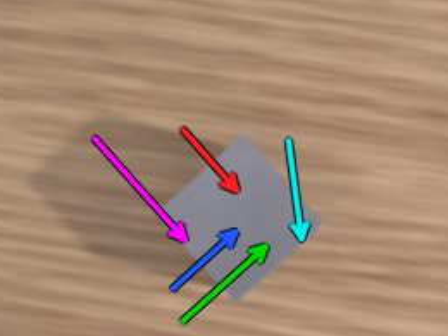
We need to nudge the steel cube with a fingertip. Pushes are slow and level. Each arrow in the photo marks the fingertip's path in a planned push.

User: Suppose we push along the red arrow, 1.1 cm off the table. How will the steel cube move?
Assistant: It slides, and turns clockwise by about 20° (seen from above).
